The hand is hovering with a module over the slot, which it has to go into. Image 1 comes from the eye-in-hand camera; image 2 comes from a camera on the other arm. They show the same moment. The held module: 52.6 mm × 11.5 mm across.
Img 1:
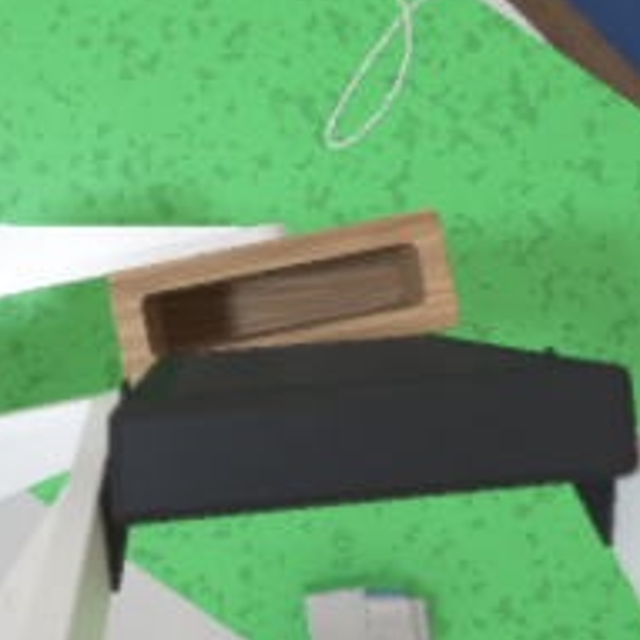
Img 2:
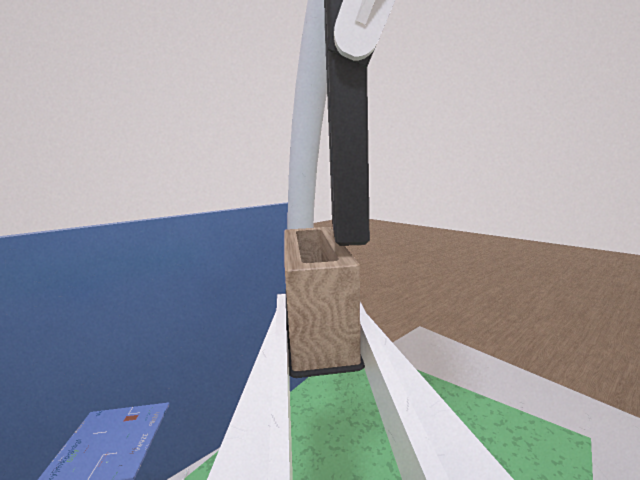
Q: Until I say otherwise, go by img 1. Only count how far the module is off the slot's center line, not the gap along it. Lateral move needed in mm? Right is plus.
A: -2.9 mm
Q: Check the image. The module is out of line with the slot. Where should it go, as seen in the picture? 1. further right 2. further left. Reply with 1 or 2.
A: 2
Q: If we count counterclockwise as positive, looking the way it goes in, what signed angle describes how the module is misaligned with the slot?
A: -8°
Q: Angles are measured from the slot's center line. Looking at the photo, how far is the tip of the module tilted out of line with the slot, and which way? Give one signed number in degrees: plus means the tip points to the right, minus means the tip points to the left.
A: -3°
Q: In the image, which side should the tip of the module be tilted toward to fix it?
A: Right
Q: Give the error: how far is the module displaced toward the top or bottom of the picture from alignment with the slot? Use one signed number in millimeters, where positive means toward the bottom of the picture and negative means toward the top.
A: +13.9 mm
